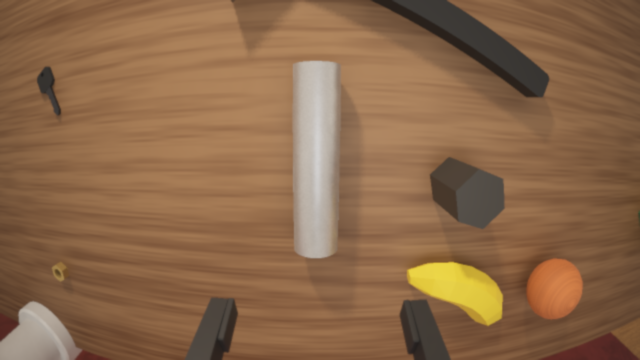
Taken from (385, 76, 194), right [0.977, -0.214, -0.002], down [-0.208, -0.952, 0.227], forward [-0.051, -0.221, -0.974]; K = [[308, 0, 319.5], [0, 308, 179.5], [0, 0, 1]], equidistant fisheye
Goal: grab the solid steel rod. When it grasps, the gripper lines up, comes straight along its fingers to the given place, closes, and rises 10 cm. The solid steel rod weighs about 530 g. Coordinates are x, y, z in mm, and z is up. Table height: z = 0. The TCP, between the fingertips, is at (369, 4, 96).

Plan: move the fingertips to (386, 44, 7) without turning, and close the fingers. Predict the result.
It's held firmly, and lifts cleanly.

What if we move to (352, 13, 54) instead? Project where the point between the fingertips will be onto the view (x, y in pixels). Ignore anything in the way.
(281, 249)

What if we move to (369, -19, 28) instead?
(327, 270)

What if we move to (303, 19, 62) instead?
(188, 261)

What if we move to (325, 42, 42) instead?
(222, 200)
